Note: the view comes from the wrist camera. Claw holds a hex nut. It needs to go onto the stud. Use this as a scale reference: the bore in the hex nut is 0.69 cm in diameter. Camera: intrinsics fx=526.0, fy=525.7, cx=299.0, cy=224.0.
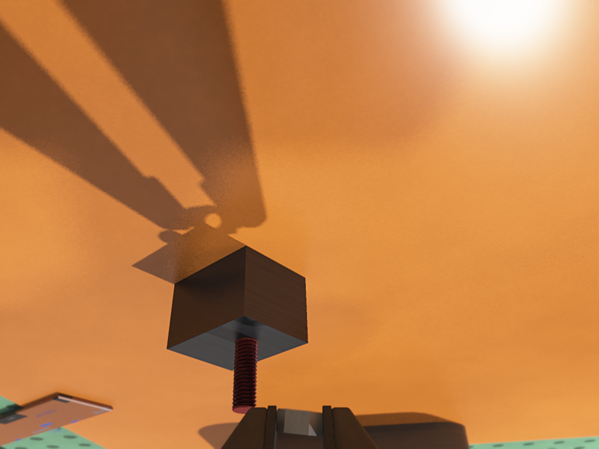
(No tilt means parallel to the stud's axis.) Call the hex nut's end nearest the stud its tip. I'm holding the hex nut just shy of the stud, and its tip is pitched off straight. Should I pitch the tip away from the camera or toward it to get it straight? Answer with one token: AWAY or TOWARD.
AWAY

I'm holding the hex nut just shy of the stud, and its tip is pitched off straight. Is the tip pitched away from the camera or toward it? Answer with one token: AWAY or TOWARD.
TOWARD

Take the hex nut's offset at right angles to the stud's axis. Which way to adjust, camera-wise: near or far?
Far.

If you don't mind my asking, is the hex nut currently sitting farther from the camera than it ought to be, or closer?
closer

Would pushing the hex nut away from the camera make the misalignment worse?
No

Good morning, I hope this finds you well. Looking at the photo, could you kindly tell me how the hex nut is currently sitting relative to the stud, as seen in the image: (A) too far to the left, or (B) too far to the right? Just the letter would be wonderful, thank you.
B

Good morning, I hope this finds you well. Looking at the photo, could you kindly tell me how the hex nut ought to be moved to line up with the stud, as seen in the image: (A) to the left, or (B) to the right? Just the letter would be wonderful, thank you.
A

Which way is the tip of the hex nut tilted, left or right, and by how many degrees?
Right, 7 degrees

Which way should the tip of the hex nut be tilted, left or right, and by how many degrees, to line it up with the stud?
Left, 7 degrees
